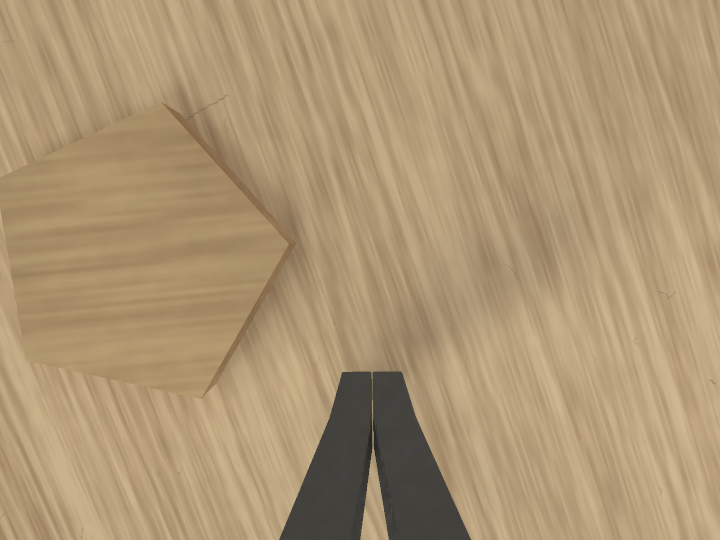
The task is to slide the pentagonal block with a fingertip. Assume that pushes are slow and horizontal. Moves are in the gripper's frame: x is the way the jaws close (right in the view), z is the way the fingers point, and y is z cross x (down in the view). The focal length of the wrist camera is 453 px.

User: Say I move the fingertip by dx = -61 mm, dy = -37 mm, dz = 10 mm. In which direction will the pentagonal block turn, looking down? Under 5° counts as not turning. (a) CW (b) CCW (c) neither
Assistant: c
